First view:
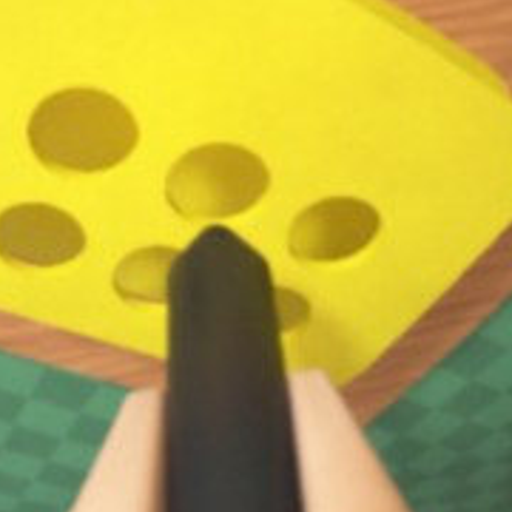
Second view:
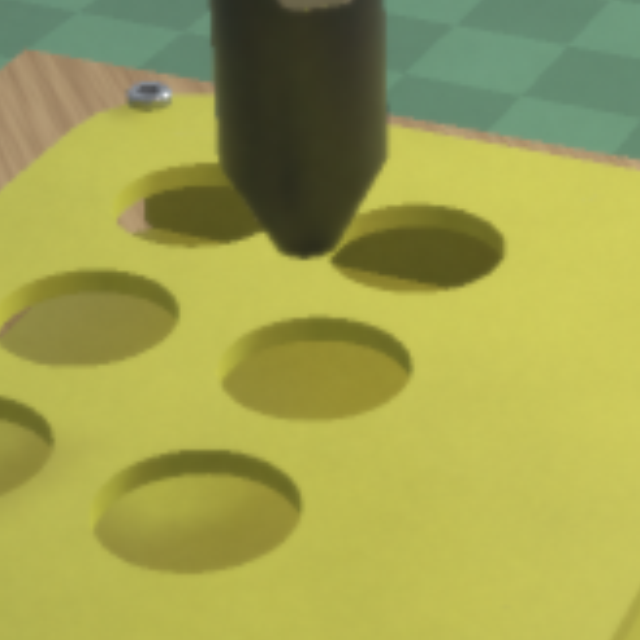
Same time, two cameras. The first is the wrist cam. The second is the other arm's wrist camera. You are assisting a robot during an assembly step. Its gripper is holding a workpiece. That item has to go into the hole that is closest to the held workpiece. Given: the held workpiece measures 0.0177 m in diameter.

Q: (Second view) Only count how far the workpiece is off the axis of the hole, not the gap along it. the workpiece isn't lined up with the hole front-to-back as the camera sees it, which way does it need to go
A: forward, toward the camera
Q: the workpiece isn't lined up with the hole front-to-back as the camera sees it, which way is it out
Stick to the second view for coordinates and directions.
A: back, away from the camera
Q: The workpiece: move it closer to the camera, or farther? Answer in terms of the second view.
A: Closer
